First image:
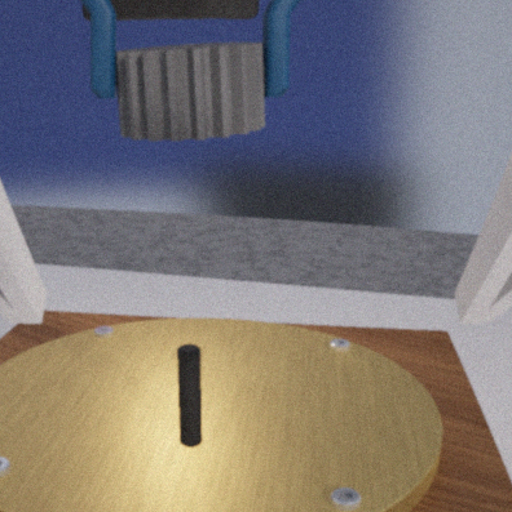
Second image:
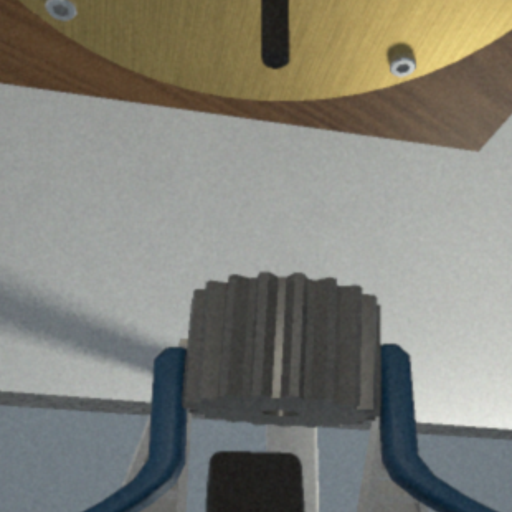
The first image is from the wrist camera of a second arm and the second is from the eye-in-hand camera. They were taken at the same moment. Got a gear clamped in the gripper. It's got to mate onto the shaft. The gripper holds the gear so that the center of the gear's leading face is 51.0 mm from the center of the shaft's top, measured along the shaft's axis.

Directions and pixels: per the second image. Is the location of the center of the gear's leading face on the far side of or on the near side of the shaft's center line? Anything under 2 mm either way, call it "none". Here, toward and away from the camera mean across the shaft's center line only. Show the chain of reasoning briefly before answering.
The second image: leading end at (286, 305), shaft at (275, 61)
The first image: leading end at (192, 128), shaft at (189, 347)
Let g be the gap along the axis, d the offset away from the second image's camera, and s the offset to the right in the second image
s ≈ 1.1 mm
In the second image it looks 38.2 mm out along the axis: 0.75 g + 0.66 d = 38.2
In the first image it looks 47.2 mm out along the axis: 0.92 g - 0.38 d + 0.02 s = 47.2
Solving: g = 51.2 mm, d = -0.3 mm
Answer: none
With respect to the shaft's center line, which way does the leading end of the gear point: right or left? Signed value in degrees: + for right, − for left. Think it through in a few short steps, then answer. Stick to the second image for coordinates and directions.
Leading end at (286, 305)
10 mm back along its center line: (283, 363)
If it were straight, that would be at (287, 362)
The difference has a component of 4.0 px left
At about 6.17 px/mm, that's 4.0 / 6.17 = 0.6 mm
Its tail end leans asin(0.6 / 10) = 3° that way, so its leading end points right
Answer: 3
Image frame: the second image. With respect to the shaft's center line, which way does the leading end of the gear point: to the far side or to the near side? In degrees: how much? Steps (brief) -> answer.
If it were straight, the gear would be seen about 68° from end-on
It's seen about 72° from end-on
Its tail end leans 72 - 68 = 4° to the far side, so its leading end points to the near side
Answer: 4° to the near side
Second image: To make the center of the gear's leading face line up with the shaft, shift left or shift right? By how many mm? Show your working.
Leading end at (286, 305), shaft at (275, 61)
Gap along the axis ≈ 51.0 mm
Pushed straight on, it lands at (281, 60)
Its miss has a component of 5.9 px right
Scale that way ≈ 5.16 px/mm
Offset = 5.9 / 5.16 = 1.1 mm
Answer: 1.1 mm left
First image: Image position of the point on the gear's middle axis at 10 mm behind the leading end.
(190, 83)
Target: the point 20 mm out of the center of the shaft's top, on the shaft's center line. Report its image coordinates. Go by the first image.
(187, 265)
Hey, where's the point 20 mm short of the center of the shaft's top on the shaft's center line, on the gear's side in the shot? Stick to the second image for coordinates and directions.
(277, 148)
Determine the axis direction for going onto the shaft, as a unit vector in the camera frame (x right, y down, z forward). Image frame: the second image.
[-0.01, -0.93, 0.36]
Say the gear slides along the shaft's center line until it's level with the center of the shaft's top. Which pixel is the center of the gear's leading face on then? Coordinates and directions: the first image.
(193, 347)
